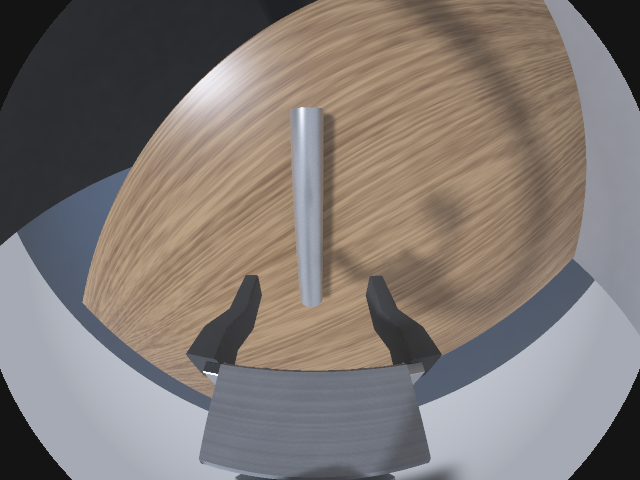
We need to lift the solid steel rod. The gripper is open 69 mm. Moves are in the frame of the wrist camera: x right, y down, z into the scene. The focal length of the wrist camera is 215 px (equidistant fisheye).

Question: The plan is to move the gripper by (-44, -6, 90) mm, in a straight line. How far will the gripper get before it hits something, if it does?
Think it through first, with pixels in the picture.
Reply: Path of the gripper's tip: (313, 287) to (275, 262)
Height above the table: 102 mm to 19 mm
After 92 mm, a finger hits the solid steel rod at (311, 270).
Answer: About 92 mm

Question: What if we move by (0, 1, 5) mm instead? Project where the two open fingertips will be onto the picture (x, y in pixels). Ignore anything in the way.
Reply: (262, 285) and (365, 286)

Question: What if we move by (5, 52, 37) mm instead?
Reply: (281, 335) and (361, 334)
